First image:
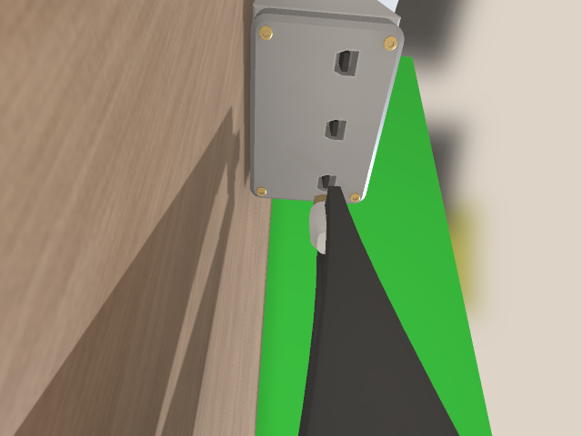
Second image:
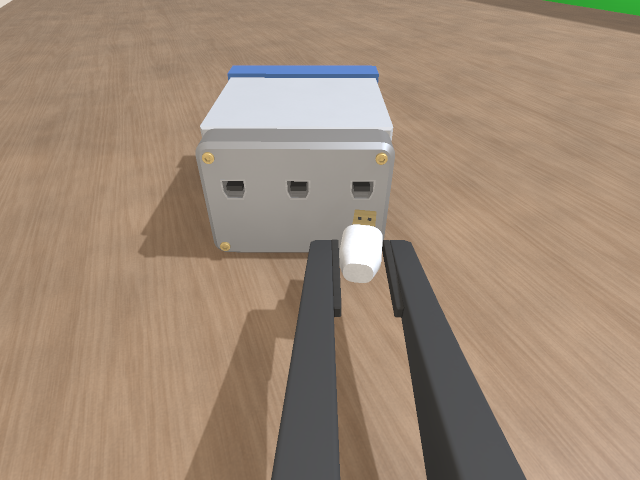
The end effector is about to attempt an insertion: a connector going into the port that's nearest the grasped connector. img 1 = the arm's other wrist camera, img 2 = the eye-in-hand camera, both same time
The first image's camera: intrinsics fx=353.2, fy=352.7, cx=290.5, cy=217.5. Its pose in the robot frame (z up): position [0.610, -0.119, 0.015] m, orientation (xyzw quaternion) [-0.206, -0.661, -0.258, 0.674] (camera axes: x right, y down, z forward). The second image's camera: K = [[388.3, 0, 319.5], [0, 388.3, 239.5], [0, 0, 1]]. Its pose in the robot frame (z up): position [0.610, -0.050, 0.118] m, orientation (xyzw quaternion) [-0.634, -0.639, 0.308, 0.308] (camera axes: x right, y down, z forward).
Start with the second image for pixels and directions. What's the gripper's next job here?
Swing the connector's back end 8.9° to the right, pivoting on its leading end. Move the connector 1 mm to the right and 3 mm nearer to the camera. Then guide it straight in.
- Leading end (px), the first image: [322, 202]
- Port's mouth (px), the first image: [326, 183]
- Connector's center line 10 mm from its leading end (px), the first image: [324, 214]
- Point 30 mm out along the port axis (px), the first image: [332, 225]
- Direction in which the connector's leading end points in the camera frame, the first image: [0.00, -0.49, 0.87]
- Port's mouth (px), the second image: [362, 190]
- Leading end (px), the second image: [365, 218]
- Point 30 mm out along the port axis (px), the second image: [369, 235]
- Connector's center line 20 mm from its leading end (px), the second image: [360, 252]
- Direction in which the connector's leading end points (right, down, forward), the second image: [0.16, -0.62, 0.77]
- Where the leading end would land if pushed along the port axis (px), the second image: [361, 196]
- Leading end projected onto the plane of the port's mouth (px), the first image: [320, 182]
